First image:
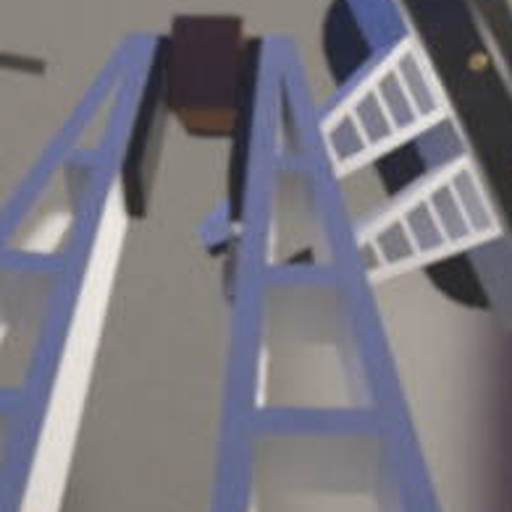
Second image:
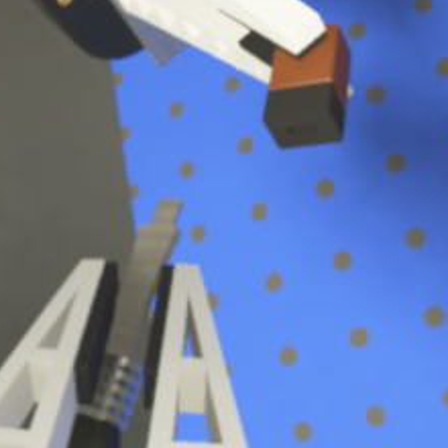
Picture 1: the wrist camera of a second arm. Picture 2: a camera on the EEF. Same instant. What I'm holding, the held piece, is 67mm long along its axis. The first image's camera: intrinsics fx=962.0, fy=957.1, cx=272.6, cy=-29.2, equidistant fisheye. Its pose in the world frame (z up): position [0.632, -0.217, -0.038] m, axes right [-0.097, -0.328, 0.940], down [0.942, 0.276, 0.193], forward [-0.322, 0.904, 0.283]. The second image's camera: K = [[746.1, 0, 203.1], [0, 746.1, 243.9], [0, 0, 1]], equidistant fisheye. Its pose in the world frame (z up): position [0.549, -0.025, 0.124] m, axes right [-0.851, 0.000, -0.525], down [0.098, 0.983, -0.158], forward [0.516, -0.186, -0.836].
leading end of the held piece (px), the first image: [232, 254]
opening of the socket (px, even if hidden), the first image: [220, 96]
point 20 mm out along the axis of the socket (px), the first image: [230, 118]
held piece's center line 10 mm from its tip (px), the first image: [235, 262]
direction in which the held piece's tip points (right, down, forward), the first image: [-0.03, -0.44, -0.90]
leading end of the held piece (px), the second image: [171, 201]
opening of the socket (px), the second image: [302, 130]
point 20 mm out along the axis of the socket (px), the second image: [289, 218]
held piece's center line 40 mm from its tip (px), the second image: [100, 395]
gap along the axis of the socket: 14.8 mm
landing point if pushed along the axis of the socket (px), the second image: [186, 140]
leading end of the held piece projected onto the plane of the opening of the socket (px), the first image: [224, 250]
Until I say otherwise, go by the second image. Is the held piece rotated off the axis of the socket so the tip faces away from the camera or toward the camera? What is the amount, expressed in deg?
toward, 4°
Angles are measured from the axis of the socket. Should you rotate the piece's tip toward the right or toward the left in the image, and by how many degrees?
Toward the left, 6°
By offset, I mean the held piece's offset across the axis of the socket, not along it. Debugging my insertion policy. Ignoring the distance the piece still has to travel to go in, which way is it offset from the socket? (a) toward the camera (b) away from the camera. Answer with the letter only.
b
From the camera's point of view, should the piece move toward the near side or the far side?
Toward the near side.
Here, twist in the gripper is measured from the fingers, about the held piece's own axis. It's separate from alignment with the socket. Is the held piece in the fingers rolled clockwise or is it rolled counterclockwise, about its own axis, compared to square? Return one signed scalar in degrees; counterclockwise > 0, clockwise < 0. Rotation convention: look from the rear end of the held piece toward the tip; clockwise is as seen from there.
26
